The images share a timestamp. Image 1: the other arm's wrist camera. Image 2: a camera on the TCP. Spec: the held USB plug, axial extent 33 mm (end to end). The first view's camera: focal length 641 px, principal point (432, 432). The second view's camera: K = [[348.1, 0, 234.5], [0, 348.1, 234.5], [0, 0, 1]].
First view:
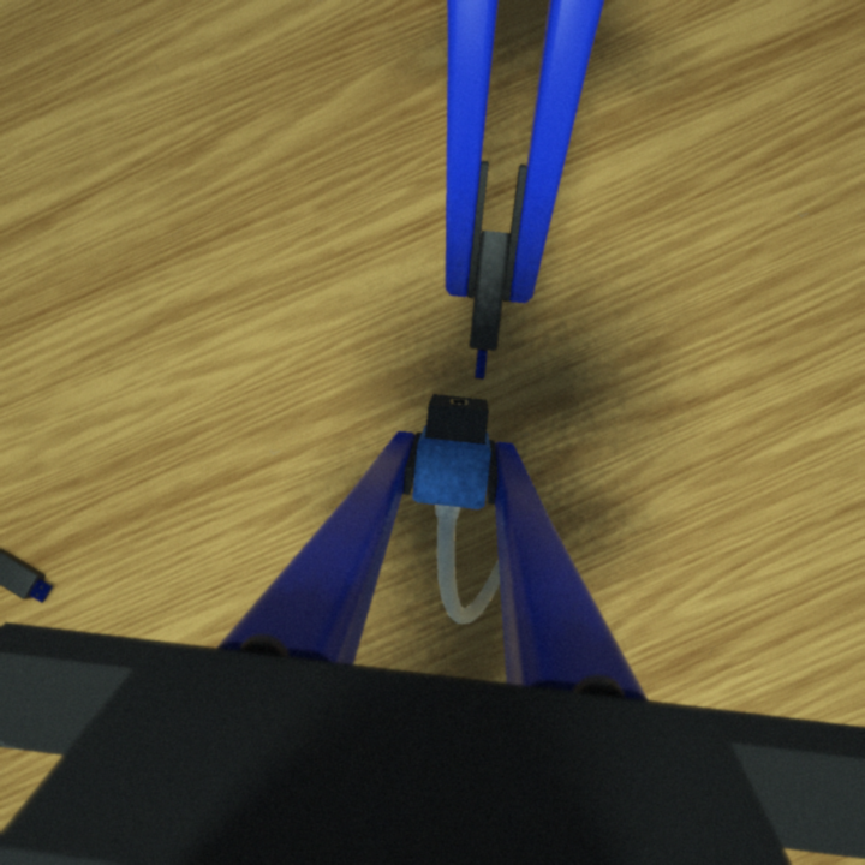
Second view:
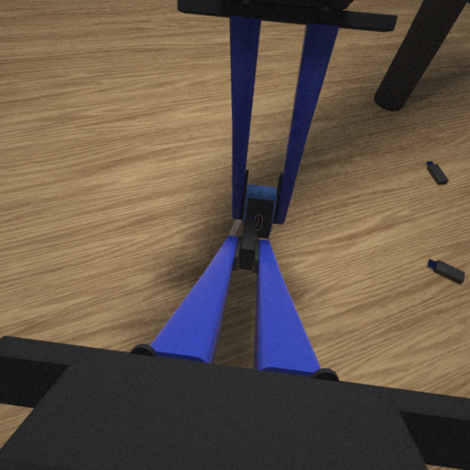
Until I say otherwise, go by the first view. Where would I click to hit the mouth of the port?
(459, 402)
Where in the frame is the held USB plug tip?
(479, 377)
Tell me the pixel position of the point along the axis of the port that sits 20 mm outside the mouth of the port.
(467, 321)
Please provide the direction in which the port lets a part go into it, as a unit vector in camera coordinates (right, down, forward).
[-0.10, 0.98, 0.19]
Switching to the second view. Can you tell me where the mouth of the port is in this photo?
(258, 222)
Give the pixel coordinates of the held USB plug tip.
(250, 221)
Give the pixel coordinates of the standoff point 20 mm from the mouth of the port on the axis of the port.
(256, 243)
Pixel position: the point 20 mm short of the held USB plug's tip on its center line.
(248, 242)
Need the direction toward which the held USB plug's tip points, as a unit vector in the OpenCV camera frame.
[0.10, -0.55, 0.83]
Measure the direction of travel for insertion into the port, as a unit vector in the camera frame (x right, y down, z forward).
[0.10, -0.55, 0.83]
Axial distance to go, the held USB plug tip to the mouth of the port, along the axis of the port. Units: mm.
7 mm
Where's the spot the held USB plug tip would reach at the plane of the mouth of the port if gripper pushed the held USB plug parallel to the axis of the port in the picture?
(251, 214)
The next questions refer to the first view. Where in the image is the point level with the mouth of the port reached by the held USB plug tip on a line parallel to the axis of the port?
(476, 406)
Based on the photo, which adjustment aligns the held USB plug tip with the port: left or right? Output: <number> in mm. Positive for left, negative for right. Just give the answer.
+4
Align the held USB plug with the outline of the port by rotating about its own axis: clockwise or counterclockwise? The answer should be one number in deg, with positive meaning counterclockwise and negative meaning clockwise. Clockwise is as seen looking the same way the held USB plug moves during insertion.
0
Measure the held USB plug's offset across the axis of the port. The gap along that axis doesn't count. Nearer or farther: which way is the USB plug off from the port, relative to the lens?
Nearer
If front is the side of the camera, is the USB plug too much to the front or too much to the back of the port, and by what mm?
Too much to the front, 4 mm.
